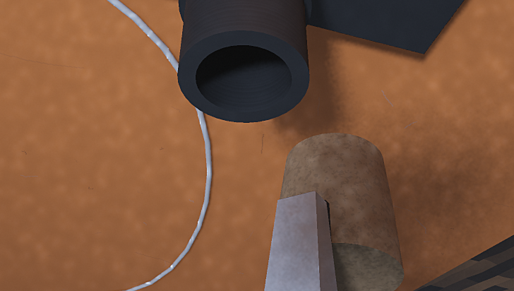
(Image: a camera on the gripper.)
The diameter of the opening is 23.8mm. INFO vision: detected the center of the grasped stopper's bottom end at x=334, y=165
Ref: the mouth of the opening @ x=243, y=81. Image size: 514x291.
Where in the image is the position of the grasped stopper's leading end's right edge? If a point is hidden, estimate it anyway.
x=383, y=165
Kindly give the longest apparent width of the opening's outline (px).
96 px
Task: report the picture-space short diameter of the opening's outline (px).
67 px
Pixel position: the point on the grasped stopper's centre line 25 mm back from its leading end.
x=336, y=271
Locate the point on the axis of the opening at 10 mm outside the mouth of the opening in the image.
x=243, y=111
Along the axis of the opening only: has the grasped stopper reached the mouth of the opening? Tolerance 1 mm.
no
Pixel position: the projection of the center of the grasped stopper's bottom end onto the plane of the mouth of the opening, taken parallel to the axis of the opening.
x=325, y=69
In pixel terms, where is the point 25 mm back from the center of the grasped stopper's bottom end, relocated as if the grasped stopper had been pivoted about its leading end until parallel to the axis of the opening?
x=344, y=274
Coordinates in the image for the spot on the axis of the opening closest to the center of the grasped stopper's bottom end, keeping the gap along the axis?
x=241, y=176
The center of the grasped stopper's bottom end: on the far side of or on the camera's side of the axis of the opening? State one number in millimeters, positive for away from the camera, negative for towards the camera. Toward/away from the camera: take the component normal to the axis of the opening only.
-3.0
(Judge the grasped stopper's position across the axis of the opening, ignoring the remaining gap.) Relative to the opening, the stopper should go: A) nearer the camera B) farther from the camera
B
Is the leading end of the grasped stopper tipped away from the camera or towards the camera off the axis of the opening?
away
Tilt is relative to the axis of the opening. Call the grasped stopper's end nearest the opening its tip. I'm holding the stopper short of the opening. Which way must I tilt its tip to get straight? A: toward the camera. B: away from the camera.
A
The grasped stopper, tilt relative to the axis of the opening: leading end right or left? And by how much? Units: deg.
right, 4°
